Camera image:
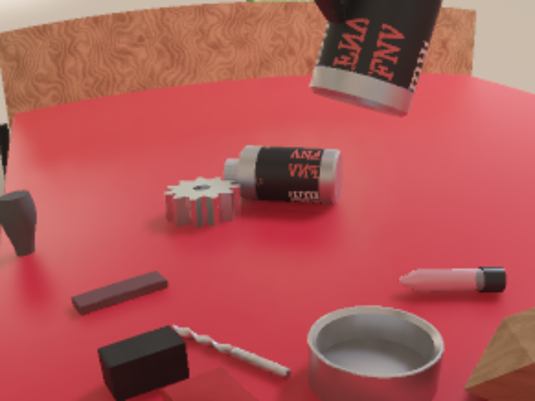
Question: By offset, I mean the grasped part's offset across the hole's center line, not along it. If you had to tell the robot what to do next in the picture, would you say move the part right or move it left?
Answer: I'd say move it right.

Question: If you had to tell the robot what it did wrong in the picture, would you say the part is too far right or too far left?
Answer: I'd say it's too far left.

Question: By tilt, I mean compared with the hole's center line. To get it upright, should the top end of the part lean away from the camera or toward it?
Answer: toward

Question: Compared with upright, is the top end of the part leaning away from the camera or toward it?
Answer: away

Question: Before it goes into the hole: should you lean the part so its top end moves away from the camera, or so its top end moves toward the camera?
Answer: toward

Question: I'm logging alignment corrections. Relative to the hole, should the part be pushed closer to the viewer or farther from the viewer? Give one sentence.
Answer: It should be pushed closer to the viewer.

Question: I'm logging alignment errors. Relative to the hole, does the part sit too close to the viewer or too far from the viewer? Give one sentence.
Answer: It sits too far from the viewer.

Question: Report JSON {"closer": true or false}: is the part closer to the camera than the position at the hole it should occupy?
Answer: {"closer": false}

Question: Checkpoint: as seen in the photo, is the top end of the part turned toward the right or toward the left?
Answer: right
